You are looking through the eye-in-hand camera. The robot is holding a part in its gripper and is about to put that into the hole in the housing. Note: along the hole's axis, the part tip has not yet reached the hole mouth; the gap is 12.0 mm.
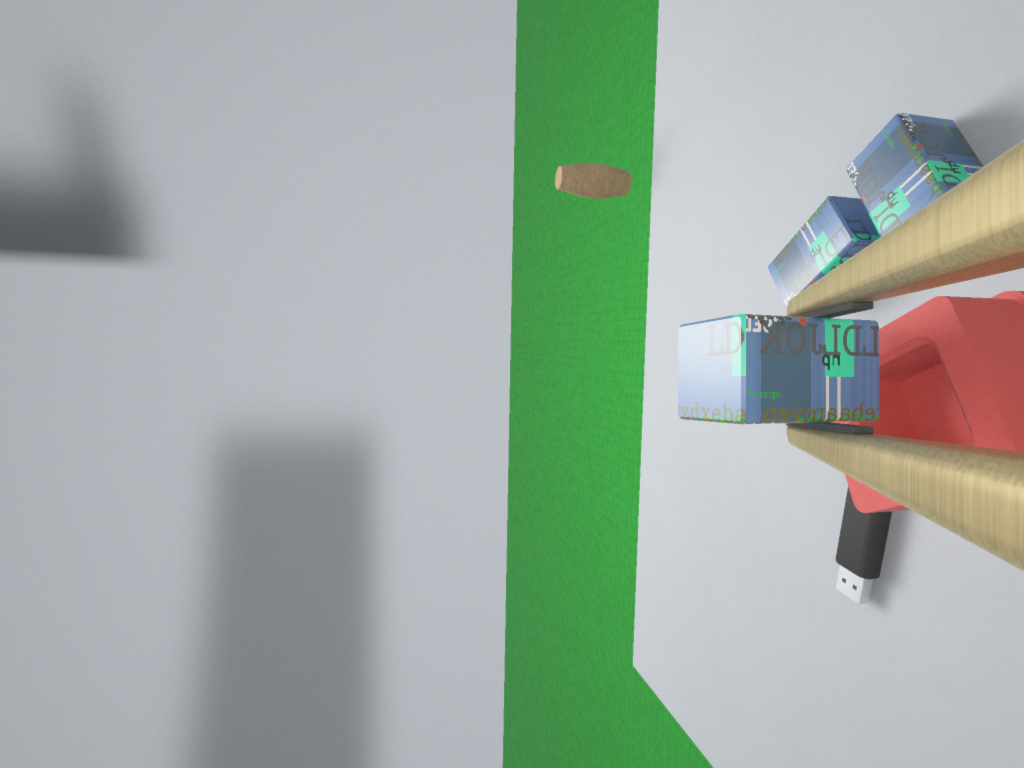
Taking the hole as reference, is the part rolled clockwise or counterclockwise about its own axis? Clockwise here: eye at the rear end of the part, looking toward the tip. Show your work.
Across its tip, its midline runs from (836, 416) to (836, 328)
Matched to the hole, that would run from (851, 413) to (822, 332)
So it's rolled about 22° clockwise
So: Clockwise

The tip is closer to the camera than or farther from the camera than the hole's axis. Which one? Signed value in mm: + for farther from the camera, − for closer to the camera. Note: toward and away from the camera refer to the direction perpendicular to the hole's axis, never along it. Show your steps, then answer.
Tip at (836, 372), hole at (897, 412)
Gap along the axis ≈ 12.0 mm
Pushed straight in, it lands at (874, 372)
Its miss has a component of 22.8 px farther from the camera
Scale that way ≈ 3.44 px/mm
Offset = 22.8 / 3.44 = 6.6 mm
So: 6.6

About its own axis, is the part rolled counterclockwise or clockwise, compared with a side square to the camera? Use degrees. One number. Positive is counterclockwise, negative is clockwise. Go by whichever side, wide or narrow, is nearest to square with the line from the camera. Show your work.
Across its tip, its midline runs from (836, 416) to (836, 328)
Square to the camera, that would run from (835, 415) to (838, 327)
So it's rolled about 2° counterclockwise
So: 2

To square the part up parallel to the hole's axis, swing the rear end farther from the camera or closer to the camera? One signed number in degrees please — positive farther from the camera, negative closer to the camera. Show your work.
If it were straight, the part would be seen about 46° from end-on
It's seen about 41° from end-on
Its rear end leans 46 - 41 = 5° closer to the camera, so its tip points farther from the camera
So: 5
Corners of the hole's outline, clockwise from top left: (840, 382), (926, 339), (971, 449), (872, 477)
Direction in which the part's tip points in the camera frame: [0.95, 0.00, 0.31]
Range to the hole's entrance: 17.2 cm
